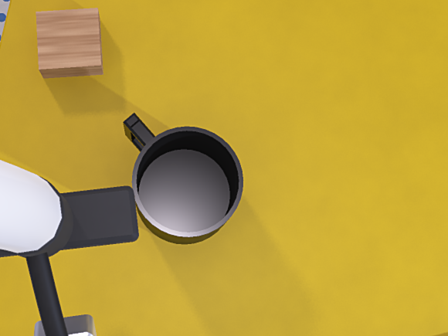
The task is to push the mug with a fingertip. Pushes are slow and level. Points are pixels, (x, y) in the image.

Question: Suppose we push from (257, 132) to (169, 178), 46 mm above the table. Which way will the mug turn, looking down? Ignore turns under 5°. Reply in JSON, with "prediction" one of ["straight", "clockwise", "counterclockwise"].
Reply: {"prediction": "counterclockwise"}
